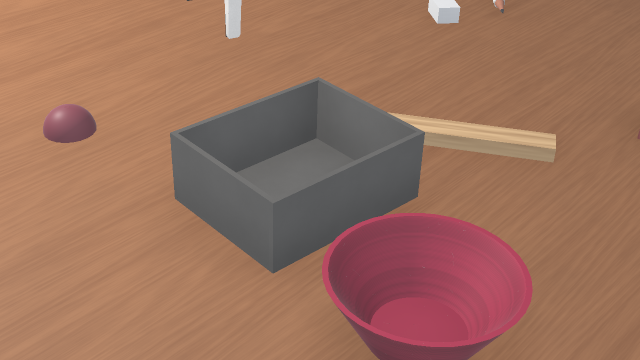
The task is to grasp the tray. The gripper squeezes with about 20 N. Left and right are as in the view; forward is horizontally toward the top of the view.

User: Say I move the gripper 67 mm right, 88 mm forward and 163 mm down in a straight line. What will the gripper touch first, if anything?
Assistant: The tray
